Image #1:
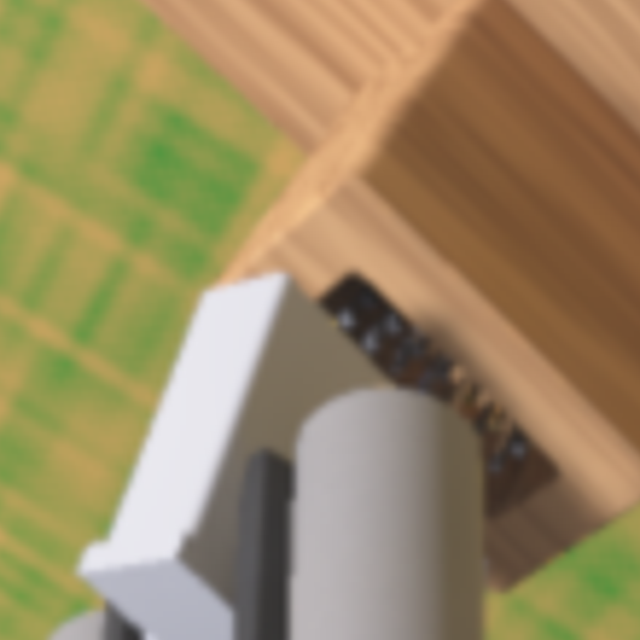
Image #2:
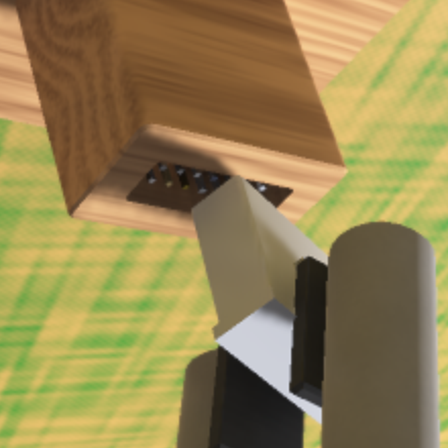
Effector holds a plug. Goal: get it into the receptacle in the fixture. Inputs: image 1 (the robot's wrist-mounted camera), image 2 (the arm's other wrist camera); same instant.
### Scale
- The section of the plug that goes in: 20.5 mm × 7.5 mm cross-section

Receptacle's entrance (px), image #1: (426, 397)
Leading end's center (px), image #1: (333, 373)
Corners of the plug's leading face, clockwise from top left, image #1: (200, 290), (287, 267), (459, 454), (373, 470)
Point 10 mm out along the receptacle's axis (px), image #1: (380, 477)
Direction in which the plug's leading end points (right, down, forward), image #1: [0.33, -0.84, 0.44]
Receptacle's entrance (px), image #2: (211, 194)
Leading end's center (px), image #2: (265, 238)
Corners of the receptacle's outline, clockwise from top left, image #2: (158, 160), (296, 189), (259, 225), (123, 200)
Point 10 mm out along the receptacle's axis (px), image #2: (233, 264)
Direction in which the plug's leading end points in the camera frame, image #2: [-0.15, -0.69, 0.71]
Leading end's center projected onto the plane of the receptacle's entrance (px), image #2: (254, 202)
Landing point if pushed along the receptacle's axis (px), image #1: (358, 333)
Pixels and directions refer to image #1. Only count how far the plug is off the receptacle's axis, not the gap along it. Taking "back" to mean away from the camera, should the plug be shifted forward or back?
back
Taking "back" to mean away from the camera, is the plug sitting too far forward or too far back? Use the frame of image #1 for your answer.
too far forward
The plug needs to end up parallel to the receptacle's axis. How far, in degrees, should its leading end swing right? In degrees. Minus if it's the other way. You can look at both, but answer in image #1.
+10
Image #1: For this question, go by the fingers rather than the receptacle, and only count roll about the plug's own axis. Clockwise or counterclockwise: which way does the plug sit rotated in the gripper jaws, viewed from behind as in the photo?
Clockwise
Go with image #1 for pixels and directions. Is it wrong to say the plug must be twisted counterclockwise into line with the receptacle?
No
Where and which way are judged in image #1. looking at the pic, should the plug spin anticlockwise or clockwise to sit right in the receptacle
anticlockwise
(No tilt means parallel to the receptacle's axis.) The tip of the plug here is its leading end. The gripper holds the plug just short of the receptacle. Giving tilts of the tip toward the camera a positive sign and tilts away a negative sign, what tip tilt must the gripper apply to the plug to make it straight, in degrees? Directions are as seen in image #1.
-17°
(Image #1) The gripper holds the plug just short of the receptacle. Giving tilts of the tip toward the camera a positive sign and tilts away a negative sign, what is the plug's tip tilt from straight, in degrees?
+17°
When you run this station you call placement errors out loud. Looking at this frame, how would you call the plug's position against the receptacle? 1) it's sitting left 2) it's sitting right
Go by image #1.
1
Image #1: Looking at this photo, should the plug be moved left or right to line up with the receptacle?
It should be moved right.
